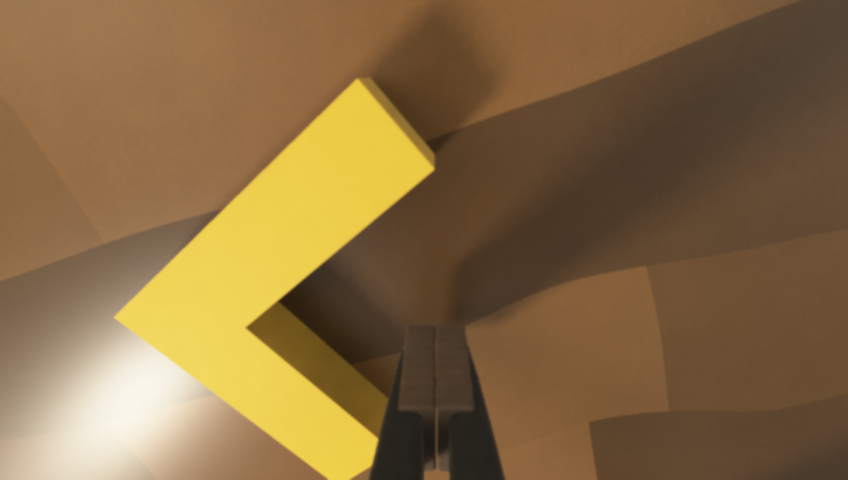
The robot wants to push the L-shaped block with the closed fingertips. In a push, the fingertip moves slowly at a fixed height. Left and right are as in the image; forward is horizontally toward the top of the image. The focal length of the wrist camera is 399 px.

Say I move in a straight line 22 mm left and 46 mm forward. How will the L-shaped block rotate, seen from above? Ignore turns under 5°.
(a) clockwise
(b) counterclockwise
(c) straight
b

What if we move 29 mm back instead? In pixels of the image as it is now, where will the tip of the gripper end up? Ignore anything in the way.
[434, 437]

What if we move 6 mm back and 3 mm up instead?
[435, 380]

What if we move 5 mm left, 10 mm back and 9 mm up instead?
[413, 412]

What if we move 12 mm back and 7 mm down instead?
[435, 372]

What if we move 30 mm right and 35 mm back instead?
[542, 455]
